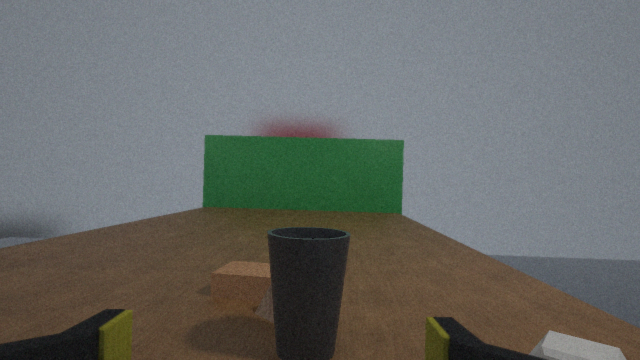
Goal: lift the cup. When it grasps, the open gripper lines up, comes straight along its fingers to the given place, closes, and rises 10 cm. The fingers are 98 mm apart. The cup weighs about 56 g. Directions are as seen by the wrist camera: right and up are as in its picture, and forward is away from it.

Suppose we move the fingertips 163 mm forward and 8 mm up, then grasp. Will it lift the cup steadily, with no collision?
Yes.
